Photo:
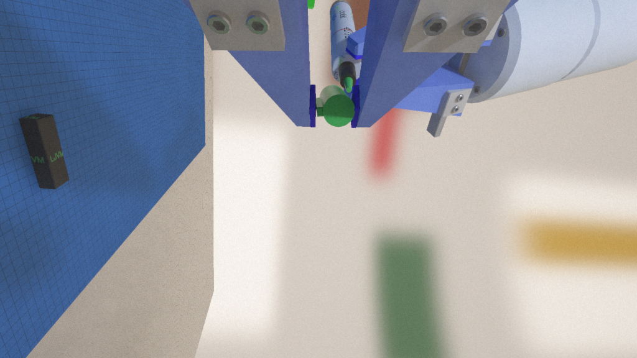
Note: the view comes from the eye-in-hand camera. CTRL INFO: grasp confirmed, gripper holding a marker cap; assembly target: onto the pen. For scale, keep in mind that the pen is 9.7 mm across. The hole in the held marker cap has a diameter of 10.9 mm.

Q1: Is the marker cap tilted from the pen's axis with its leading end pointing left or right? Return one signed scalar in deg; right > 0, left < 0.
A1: -6
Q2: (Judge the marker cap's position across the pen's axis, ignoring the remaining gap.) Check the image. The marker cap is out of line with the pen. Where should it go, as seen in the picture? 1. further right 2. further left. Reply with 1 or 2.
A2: 1
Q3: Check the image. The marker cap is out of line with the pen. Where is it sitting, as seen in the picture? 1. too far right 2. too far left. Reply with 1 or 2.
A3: 2
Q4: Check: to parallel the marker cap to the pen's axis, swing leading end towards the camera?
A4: Yes
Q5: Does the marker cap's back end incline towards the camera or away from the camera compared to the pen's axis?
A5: Towards
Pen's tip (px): (349,90)
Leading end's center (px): (332,98)
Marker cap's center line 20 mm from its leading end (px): (336,105)
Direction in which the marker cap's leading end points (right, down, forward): [-0.05, -0.42, 0.91]
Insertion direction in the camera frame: [0.02, -0.72, 0.69]
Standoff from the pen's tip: 7.8 mm
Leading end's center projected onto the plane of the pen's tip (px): (332,90)
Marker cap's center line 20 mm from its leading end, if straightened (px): (332,121)
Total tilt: 21°
